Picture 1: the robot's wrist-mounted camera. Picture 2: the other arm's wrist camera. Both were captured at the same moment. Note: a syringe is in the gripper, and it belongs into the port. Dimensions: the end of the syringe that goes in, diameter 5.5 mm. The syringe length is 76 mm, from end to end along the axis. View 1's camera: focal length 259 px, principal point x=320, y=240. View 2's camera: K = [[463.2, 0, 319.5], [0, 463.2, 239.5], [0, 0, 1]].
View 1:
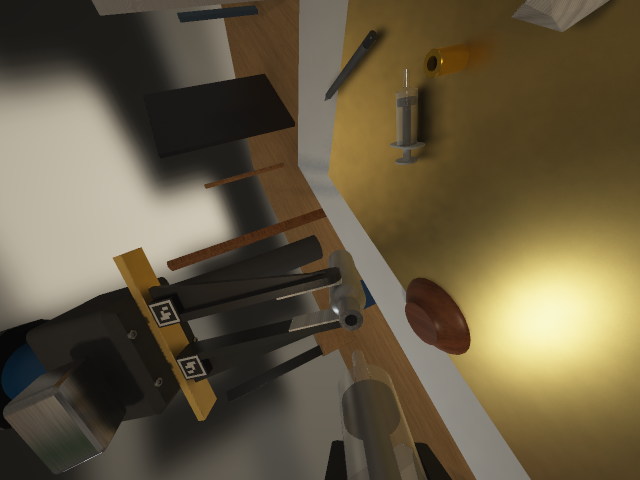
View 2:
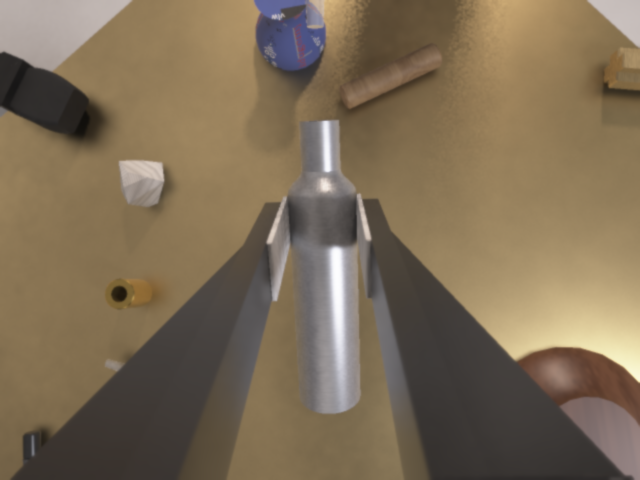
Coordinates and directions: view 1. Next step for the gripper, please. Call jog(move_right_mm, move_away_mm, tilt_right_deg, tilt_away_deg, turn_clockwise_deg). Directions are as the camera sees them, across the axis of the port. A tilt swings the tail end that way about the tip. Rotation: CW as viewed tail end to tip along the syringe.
jog(0.0, 0.0, -2, -2, 0)
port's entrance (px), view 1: x=351, y=320
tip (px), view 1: x=357, y=354
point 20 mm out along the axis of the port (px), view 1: x=356, y=346
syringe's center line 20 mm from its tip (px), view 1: x=367, y=398
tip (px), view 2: x=315, y=26
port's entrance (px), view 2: x=318, y=120
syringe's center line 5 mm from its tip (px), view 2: x=314, y=6
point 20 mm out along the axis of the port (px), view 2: x=315, y=44
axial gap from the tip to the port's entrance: 25 mm
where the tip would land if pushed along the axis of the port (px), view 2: x=318, y=120
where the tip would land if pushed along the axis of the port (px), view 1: x=351, y=320
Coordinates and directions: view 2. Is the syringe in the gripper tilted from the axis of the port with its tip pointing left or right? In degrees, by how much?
2° left
